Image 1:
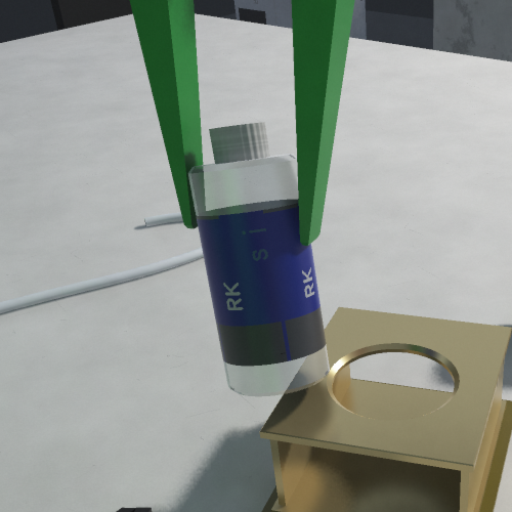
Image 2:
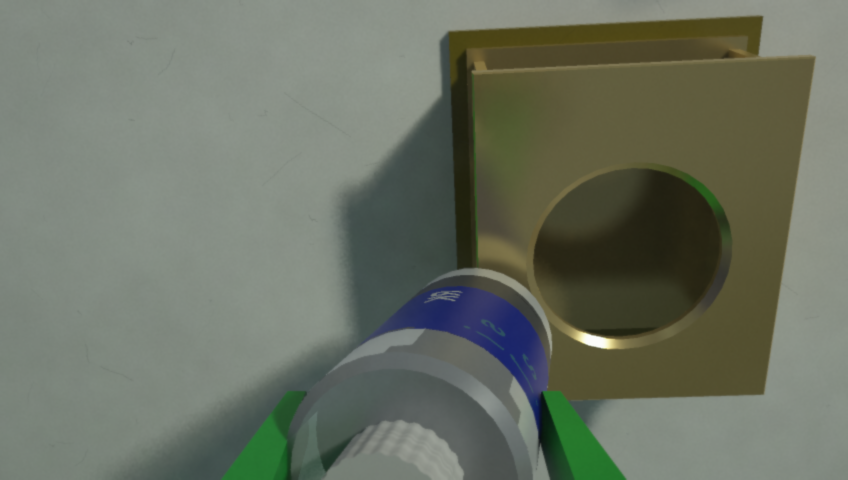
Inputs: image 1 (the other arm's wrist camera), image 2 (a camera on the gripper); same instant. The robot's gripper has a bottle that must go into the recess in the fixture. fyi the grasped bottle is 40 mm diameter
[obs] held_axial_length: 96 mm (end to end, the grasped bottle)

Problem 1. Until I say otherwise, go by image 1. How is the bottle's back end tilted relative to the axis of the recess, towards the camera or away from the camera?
Away

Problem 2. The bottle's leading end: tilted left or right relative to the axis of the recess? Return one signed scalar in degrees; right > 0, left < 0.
4

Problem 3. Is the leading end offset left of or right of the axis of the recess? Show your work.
Leading end at (279, 380), recess at (392, 379)
Gap along the axis ≈ 5.8 mm
Pushed straight in, it lands at (281, 392)
Its miss has a component of 112.2 px left
Scale that way ≈ 2.51 px/mm
Offset = 112.2 / 2.51 = 44.7 mm
Answer: Left

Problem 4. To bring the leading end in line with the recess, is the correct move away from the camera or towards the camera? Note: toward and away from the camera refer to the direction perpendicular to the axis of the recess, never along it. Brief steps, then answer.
Image 1: leading end at (279, 380), recess at (392, 379)
Image 2: leading end at (476, 340), recess at (628, 260)
Let g be the gap along the axis, d the offset away from image 1's camera, and s the offset to the right in image 1
s ≈ -44.7 mm
In image 1 it looks 0.4 mm out along the axis: 0.82 g + 0.58 d + 0.05 s = 0.4
In image 2 it looks -0.6 mm out along the axis: 0.47 g - 0.87 d + 0.14 s = -0.6
Solving: g = 5.7 mm, d = -3.4 mm
Answer: Away
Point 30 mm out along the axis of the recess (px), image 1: (391, 314)
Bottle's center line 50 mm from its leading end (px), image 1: (258, 254)
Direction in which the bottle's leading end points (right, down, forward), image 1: [0.12, 0.95, 0.29]
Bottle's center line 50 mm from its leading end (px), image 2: (442, 405)
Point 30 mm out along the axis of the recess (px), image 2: (660, 315)
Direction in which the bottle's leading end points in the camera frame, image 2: [0.21, -0.12, 0.97]
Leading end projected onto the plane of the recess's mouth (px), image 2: (475, 330)

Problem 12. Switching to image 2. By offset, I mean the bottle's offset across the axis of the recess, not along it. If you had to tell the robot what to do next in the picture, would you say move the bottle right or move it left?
I'd say move it right.

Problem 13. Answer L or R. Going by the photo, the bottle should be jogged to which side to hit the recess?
R
